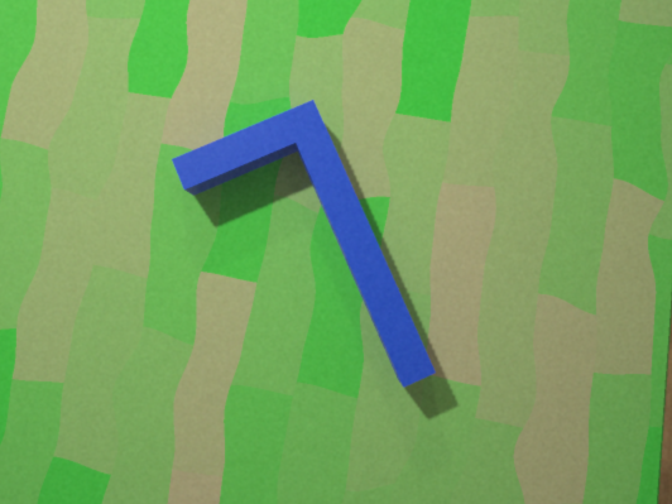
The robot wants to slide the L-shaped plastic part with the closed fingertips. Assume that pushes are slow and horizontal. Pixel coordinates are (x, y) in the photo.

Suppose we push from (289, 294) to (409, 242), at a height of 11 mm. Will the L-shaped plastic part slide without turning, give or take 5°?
No.

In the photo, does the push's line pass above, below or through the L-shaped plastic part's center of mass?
Below it

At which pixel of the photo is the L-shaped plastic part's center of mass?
(320, 214)
